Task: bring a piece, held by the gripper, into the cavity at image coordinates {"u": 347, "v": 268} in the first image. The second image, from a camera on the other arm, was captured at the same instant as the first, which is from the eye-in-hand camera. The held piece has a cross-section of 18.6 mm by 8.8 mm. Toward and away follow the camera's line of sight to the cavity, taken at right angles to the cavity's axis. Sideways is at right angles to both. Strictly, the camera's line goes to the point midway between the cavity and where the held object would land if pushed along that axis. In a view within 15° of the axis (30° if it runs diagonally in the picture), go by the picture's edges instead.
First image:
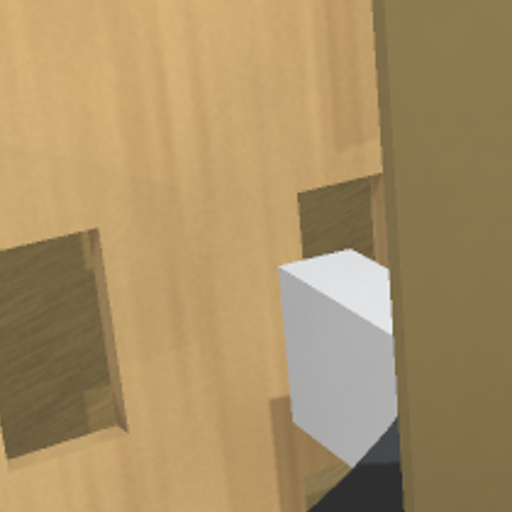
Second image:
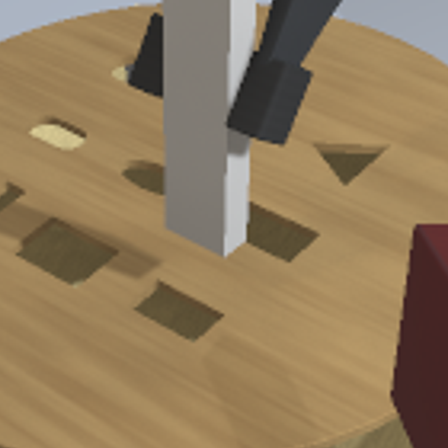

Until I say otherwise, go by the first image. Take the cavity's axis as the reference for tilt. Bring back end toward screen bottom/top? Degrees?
Toward screen top, 3°

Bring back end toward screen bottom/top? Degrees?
Toward screen top, 3°

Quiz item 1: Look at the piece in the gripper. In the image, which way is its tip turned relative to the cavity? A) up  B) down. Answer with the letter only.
A

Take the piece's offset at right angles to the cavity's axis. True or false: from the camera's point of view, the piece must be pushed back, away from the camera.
True

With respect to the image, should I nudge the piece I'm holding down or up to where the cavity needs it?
up

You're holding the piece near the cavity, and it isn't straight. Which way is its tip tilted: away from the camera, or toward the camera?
away

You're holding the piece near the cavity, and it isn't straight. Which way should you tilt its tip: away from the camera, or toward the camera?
toward

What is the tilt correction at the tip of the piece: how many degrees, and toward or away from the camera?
3° toward the camera
